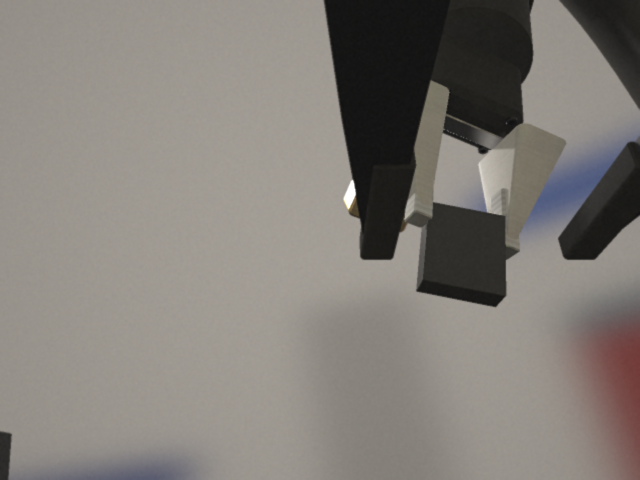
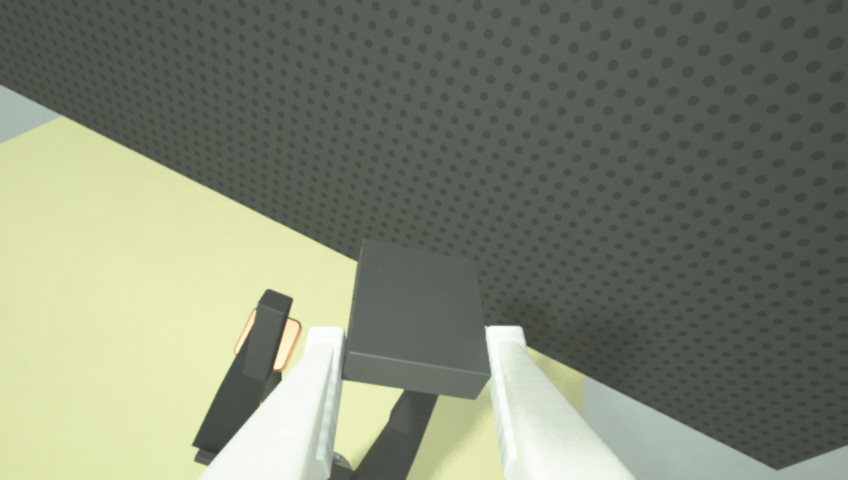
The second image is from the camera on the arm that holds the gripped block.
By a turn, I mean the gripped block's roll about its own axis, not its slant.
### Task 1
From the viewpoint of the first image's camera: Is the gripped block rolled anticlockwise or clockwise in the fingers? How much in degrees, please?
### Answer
16° anticlockwise
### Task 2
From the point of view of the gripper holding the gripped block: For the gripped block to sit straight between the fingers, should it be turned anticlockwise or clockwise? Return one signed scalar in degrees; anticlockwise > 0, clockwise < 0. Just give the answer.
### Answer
16
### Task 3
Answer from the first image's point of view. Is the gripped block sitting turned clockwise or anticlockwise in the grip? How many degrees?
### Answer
16° anticlockwise
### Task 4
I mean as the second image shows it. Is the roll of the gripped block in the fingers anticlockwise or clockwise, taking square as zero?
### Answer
clockwise
